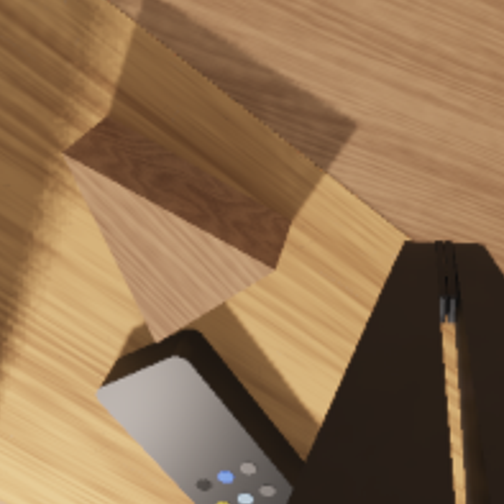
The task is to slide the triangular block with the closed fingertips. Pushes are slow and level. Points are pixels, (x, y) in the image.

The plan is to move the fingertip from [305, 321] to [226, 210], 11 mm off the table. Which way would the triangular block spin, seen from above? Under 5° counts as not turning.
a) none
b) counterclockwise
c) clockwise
b
